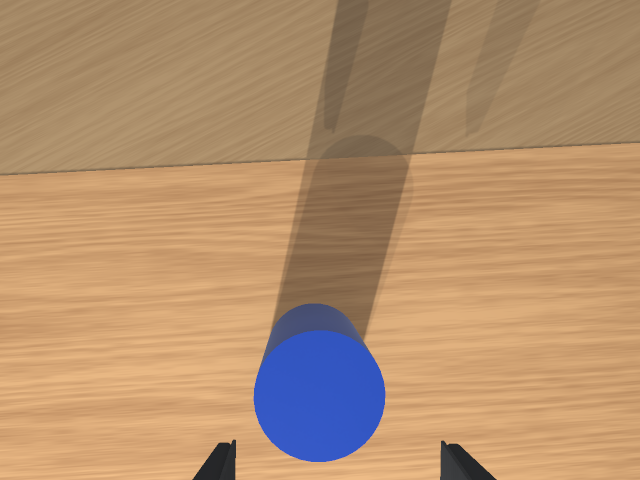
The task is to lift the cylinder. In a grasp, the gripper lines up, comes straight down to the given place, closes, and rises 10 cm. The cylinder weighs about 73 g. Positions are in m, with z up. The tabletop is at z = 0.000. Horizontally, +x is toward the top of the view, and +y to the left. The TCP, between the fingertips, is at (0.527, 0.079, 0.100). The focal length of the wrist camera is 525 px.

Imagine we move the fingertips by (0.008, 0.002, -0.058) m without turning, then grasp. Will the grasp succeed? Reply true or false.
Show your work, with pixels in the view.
Open fingertips: (250, 375) and (389, 376)
Their height above the table: 0.043 m
Way in: clear.
The fingers overlap it by 0.024 m from their tips.
Width at the pads: 0.038 m
Once gripped, the pads press on it head-on.
Weight: about 73 g
Center of mass: (316, 368), 0.000 m horizontally from the middle of where it's gripped
The pads can hold that.
Answer: true

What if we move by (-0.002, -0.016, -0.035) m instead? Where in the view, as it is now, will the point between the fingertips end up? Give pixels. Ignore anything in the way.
(383, 429)
